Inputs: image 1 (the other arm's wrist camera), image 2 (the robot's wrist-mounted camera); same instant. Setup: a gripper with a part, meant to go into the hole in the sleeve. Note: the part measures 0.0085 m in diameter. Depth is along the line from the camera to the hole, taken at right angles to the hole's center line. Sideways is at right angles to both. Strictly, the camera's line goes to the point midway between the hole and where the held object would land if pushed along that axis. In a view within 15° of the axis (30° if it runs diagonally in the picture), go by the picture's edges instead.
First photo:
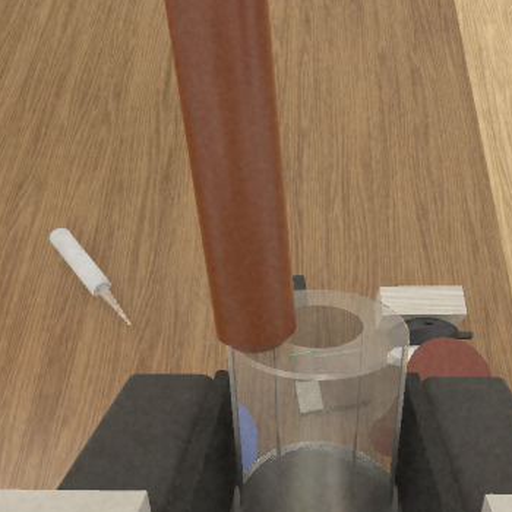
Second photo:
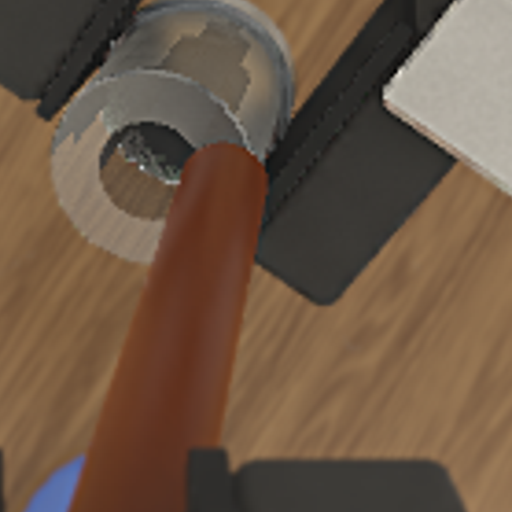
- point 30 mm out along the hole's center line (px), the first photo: [321, 27]
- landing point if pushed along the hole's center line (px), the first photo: [258, 343]
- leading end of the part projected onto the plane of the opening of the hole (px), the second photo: [226, 175]
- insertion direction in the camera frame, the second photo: [0.23, -0.36, 0.90]
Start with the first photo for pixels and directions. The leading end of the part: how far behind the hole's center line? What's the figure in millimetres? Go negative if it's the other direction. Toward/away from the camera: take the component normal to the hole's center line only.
-4.0
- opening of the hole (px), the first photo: [318, 324]
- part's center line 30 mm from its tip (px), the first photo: [219, 20]
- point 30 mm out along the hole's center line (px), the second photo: [76, 298]
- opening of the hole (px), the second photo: [149, 171]
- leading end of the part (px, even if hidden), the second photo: [225, 176]
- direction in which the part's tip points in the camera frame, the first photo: [0.06, 0.92, 0.38]
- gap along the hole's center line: 0.4 mm
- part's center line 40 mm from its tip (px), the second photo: [163, 415]
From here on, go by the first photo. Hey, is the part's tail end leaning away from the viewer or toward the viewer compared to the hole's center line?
away
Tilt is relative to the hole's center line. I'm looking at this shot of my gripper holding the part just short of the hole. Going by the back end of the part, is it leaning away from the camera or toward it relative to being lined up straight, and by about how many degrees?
Away from the camera, 4°
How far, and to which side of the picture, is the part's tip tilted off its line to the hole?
4° to the right
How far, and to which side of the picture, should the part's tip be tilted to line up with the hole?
4° to the left
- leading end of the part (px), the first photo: [258, 340]
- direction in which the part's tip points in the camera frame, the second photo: [0.20, -0.44, 0.87]
